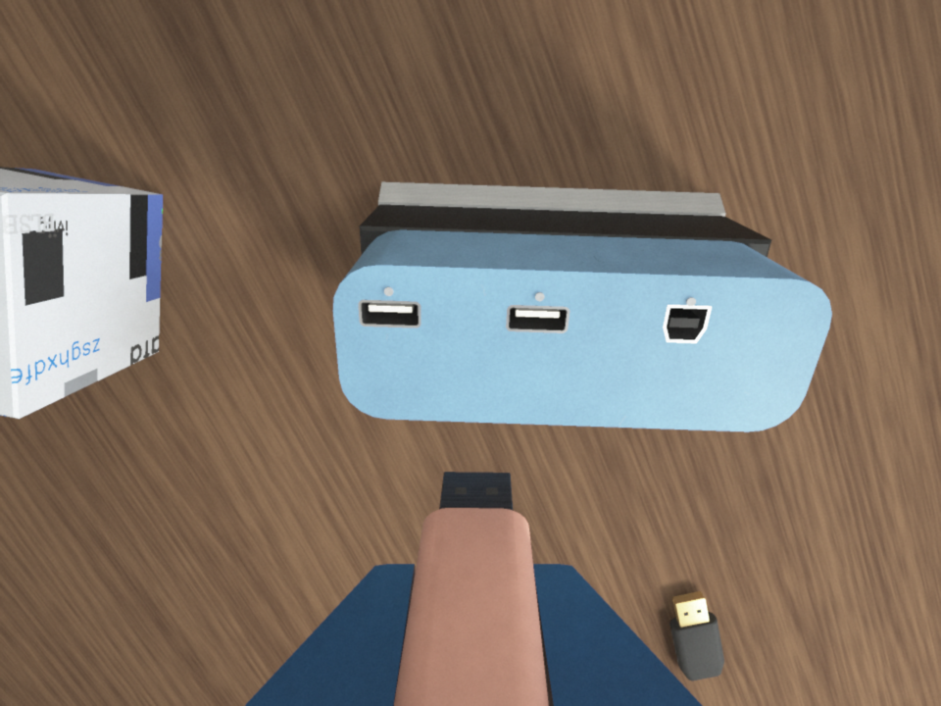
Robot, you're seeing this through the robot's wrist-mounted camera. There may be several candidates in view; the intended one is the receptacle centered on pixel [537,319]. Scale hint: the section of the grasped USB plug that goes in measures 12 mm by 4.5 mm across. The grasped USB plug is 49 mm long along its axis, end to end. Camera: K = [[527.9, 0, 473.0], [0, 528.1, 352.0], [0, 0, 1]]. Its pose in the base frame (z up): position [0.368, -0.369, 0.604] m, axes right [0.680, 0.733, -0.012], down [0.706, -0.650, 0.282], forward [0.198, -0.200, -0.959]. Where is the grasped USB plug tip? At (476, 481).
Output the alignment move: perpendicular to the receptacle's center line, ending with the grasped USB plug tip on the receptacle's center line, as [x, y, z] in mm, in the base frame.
[-4.2, 21.8, 3.1]
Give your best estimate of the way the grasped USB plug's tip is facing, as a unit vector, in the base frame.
[-0.07, 0.08, -0.99]
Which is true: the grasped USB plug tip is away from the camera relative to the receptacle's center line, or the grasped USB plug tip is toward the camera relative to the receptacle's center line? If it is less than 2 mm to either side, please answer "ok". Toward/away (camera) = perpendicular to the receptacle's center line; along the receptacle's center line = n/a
away
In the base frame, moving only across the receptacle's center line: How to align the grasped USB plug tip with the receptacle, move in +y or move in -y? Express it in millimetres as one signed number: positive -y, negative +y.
-21.8
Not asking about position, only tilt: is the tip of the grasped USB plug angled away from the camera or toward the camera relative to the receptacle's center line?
away
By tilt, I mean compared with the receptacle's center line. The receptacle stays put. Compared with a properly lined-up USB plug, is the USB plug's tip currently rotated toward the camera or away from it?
The tip is rotated 4° away from the camera.
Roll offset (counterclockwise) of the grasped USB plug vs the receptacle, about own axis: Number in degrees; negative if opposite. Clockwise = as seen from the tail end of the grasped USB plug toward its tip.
+2
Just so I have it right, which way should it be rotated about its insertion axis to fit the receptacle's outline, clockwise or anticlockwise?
Clockwise
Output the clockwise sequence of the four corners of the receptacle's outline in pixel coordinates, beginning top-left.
(509, 307), (567, 309), (564, 330), (508, 328)
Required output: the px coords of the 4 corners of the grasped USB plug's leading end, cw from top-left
(443, 470), (510, 471), (509, 492), (444, 491)
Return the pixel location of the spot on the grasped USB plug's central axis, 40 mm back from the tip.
(471, 699)
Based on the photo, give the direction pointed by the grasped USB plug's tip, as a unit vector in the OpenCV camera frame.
[0.02, -0.38, 0.92]
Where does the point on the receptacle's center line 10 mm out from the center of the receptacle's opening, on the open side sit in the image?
(542, 337)
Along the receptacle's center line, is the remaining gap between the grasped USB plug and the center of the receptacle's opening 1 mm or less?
no
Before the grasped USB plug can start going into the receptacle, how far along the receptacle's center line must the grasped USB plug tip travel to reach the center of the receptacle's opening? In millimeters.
33.2 mm
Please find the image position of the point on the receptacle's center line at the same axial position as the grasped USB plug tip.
(555, 395)
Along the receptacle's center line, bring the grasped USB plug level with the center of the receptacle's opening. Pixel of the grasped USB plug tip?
(478, 389)
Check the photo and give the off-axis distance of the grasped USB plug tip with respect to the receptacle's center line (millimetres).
22.4 mm
